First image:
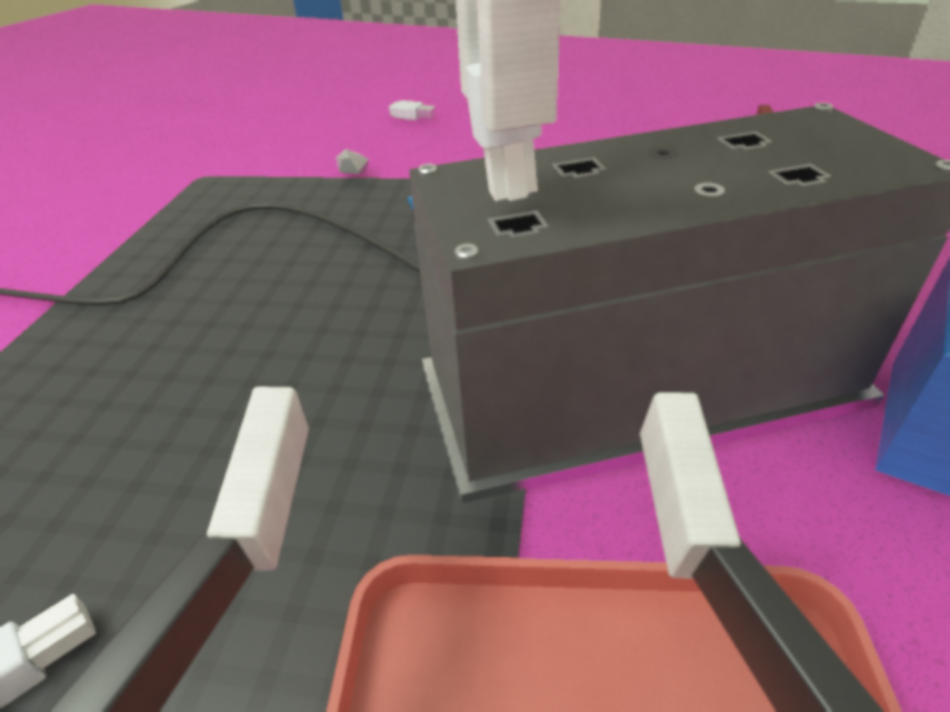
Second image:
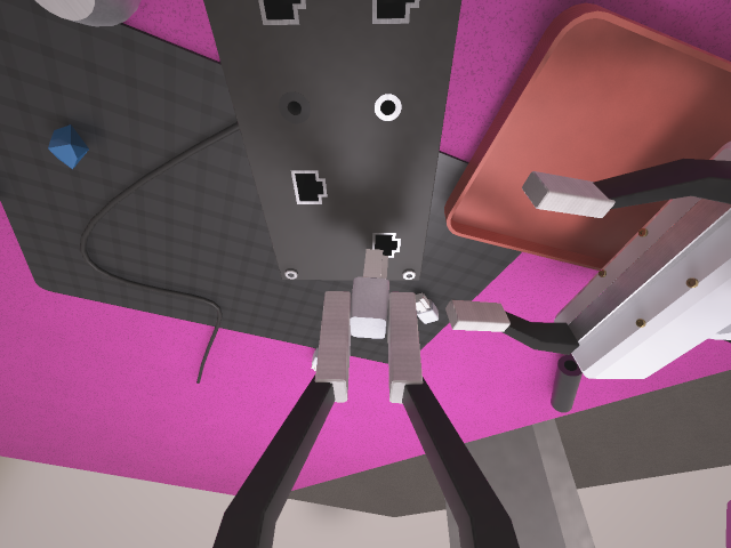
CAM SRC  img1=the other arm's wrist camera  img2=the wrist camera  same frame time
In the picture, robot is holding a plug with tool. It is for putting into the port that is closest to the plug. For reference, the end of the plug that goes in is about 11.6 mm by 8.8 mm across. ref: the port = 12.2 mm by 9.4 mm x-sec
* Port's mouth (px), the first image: (517, 222)
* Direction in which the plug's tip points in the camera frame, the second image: [0.09, -0.80, 0.60]
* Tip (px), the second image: (374, 258)
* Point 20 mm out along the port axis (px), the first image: (517, 151)
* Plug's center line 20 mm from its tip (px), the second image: (370, 299)
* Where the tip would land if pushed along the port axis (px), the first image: (513, 216)
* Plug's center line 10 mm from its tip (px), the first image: (509, 155)
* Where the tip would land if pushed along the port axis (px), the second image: (374, 245)
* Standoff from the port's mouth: 7.4 mm
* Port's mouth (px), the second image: (383, 245)
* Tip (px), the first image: (513, 191)
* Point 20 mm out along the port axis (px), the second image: (384, 282)
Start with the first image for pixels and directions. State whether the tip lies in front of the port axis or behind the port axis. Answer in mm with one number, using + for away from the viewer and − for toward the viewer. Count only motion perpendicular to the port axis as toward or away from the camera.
+3.6
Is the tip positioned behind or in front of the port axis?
Behind
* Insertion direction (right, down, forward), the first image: [0.06, 0.75, 0.66]
